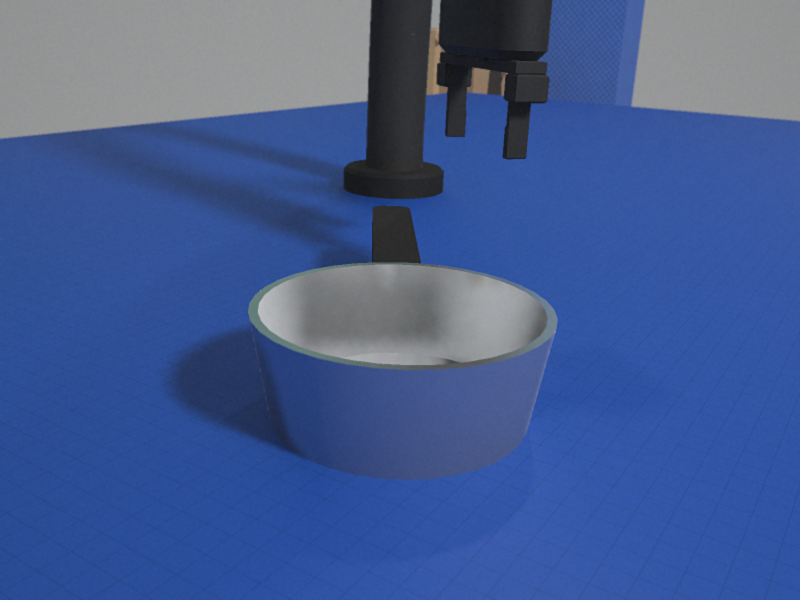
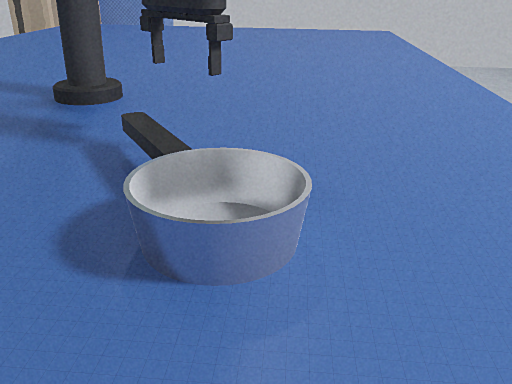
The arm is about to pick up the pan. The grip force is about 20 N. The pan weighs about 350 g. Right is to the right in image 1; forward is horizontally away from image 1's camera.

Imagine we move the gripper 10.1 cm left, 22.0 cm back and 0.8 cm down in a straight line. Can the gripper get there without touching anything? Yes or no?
Yes
